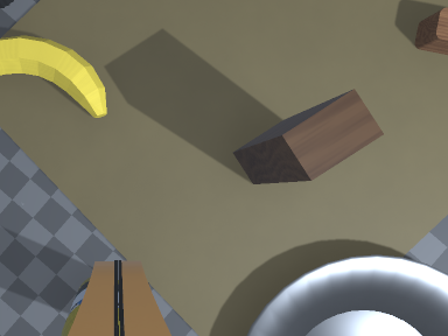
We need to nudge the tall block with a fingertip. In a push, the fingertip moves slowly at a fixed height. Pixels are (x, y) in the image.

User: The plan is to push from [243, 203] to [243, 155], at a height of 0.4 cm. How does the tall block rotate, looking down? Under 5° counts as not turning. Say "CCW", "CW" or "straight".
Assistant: CW
